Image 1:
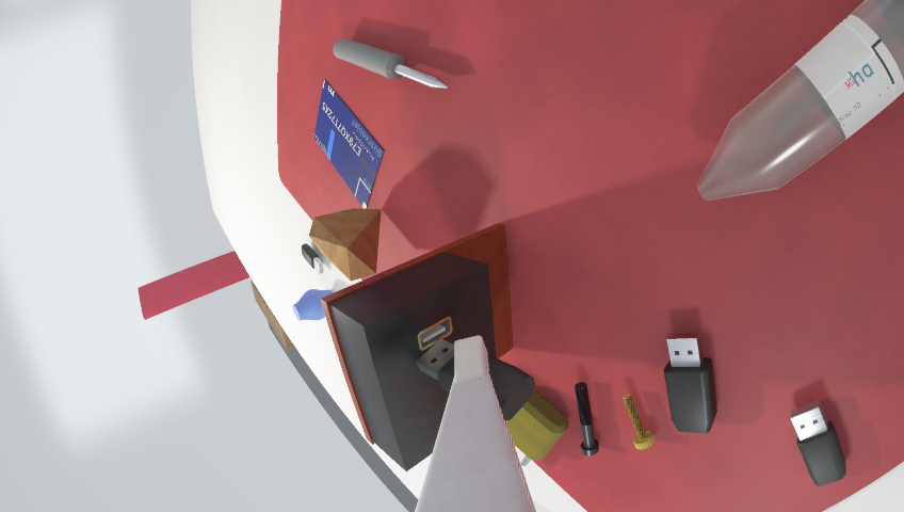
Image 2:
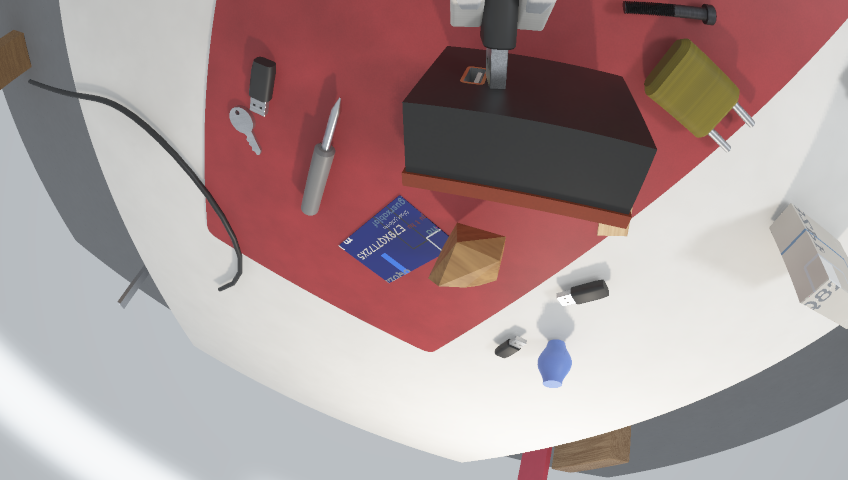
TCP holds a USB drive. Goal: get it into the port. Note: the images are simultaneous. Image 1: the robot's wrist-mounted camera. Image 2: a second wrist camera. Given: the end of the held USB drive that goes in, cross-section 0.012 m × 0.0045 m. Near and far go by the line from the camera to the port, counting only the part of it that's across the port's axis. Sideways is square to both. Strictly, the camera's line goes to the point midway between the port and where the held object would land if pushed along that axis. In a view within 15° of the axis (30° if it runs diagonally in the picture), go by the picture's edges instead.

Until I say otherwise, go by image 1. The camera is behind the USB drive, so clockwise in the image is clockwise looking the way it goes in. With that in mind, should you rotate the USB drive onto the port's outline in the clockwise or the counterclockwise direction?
Rotate it in the clockwise direction.
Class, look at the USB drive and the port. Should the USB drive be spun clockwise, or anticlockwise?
clockwise
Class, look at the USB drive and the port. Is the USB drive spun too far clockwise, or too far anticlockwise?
anticlockwise
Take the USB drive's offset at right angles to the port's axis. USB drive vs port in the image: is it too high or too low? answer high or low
low
